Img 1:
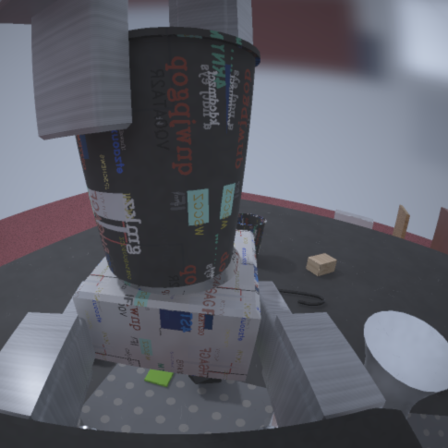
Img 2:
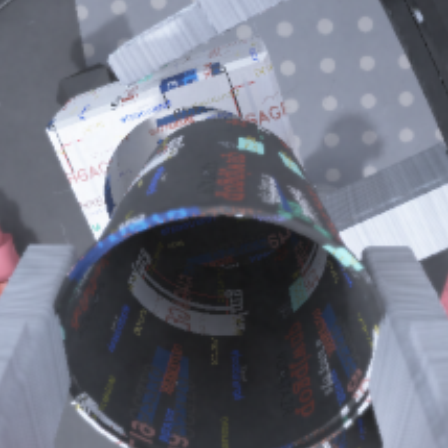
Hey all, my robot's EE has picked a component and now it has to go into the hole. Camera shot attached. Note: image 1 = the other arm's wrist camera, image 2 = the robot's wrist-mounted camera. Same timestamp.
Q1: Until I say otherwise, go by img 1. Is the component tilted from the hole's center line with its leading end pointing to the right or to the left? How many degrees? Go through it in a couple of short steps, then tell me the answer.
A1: Leading end at (169, 253)
50 mm back along its center line: (161, 115)
If it were straight, that would be at (164, 115)
The difference has a component of 2.8 px to the left
At about 3.17 px/mm, that's 2.8 / 3.17 = 0.9 mm
Its rear end leans asin(0.9 / 50) = 1° that way, so its leading end points to the right
Final answer: 1 deg right
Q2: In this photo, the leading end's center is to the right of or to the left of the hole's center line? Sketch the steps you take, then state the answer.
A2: Leading end at (169, 253), hole at (175, 255)
Gap along the axis ≈ 5.2 mm
Pushed straight in, it lands at (169, 265)
Its miss has a component of 6.3 px to the left
Scale that way ≈ 2.51 px/mm
Offset = 6.3 / 2.51 = 2.5 mm
Final answer: left
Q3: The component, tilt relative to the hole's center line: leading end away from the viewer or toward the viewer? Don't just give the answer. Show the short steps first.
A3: If it were straight, the component would be seen about 62° from end-on
It's seen about 64° from end-on
Its rear end leans 64 - 62 = 2° away from the viewer, so its leading end points toward the viewer
Final answer: toward
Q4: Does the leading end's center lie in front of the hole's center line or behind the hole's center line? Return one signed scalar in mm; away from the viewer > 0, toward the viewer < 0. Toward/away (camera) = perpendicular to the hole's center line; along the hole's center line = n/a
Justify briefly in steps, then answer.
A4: Img 1: leading end at (169, 253), hole at (175, 255)
Img 2: leading end at (222, 197), hole at (195, 195)
Let g be the gap along the axis, d the offset away from img 1's camera, and s the offset to the right in img 1
s ≈ -2.5 mm
In img 1 it looks 1.0 mm out along the axis: 0.88 g + 0.48 d + 0.01 s = 1.0
In img 2 it looks 7.5 mm across the axis (right is positive): -0.8 d - 0.6 s = 7.5
Solving: g = 5.3 mm, d = -7.5 mm
Final answer: -7.5
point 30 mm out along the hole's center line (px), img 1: (174, 184)
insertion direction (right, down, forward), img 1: [0.02, 0.84, 0.55]
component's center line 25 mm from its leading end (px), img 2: (221, 241)
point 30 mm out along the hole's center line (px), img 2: (191, 244)
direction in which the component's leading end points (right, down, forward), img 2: [0.03, -0.47, 0.88]
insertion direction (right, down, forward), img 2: [0.01, -0.44, 0.90]
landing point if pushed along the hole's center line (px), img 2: (222, 190)
